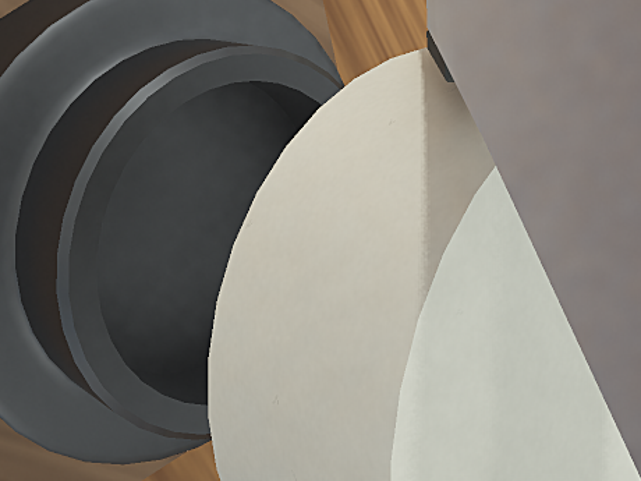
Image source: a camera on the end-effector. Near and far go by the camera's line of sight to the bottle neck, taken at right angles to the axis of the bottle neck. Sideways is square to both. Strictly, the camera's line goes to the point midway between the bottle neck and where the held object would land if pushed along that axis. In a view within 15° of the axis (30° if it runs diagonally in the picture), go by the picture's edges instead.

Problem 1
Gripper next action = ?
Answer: It's lined up and straight, so push it straight on.
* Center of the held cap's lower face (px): (442, 318)
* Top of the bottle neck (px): (244, 240)
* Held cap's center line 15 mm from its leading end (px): (544, 358)
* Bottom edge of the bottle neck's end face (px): (170, 430)
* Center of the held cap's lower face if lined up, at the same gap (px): (442, 318)
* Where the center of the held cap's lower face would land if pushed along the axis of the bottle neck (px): (244, 240)
